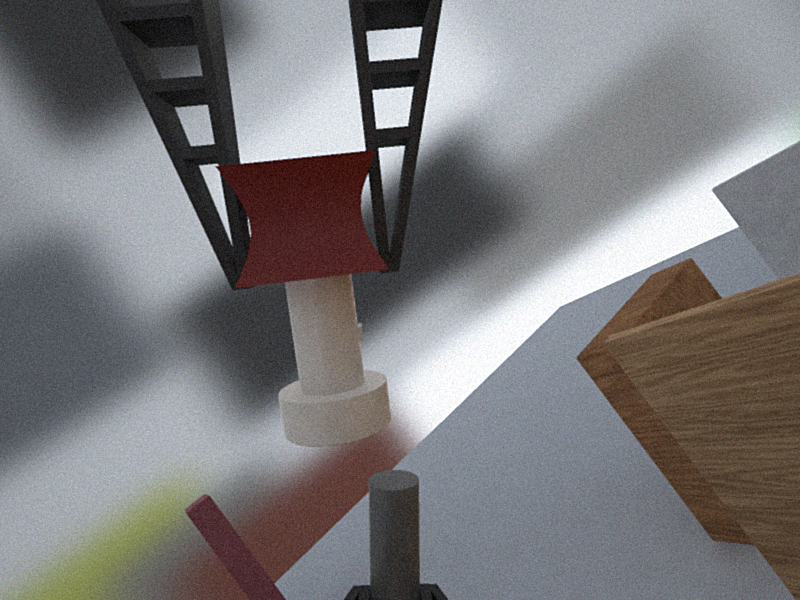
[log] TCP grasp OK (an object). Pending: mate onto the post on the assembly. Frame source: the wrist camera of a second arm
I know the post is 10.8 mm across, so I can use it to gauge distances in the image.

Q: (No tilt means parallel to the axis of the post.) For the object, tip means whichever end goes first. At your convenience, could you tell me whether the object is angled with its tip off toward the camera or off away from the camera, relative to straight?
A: Away
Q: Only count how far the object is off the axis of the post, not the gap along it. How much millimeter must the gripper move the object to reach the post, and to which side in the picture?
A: 12 mm to the right
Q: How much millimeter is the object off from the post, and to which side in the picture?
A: 12 mm to the left
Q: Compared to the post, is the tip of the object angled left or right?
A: Right.
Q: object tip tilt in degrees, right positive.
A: 6.4
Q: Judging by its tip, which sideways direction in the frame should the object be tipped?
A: Left
